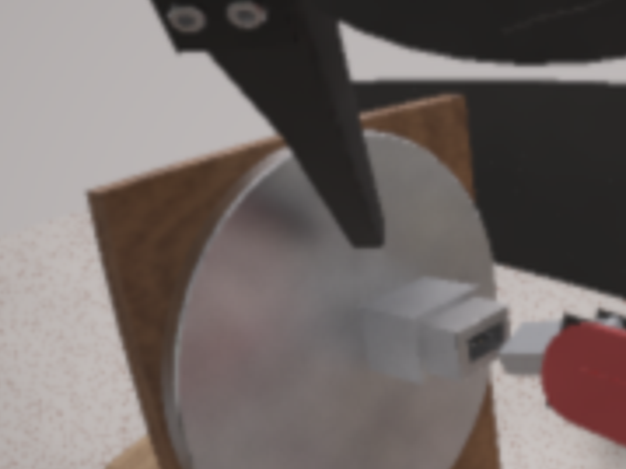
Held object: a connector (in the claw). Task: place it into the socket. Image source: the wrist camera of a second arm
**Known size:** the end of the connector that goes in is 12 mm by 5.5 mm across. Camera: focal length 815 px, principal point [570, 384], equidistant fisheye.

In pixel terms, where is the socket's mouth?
[486, 341]

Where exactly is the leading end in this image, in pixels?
[513, 348]

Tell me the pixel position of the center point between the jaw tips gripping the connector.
[572, 356]

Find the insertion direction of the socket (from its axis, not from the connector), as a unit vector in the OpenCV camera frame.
[-0.83, -0.20, 0.51]

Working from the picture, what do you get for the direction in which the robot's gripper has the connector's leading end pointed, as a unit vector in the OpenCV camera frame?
[-0.87, -0.02, 0.49]

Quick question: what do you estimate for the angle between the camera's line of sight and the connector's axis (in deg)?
57

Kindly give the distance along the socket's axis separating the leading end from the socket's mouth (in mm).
7.4

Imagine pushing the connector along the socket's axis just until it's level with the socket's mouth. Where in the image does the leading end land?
[486, 342]

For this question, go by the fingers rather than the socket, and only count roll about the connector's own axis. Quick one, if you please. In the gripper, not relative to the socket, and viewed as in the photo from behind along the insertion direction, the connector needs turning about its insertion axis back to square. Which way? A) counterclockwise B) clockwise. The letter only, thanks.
B

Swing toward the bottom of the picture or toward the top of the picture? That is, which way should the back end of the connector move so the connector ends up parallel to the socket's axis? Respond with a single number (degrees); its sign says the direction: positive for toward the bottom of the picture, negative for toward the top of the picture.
11

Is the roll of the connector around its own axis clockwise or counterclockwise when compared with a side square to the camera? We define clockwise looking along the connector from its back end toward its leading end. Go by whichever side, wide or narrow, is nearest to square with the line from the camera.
Counterclockwise

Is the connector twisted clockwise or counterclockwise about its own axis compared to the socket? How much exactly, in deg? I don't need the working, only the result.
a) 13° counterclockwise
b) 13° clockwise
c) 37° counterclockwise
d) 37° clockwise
a

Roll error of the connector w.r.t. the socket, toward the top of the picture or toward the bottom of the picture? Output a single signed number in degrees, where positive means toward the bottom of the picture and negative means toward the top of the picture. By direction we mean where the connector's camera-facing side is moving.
13

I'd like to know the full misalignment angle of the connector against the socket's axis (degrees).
11
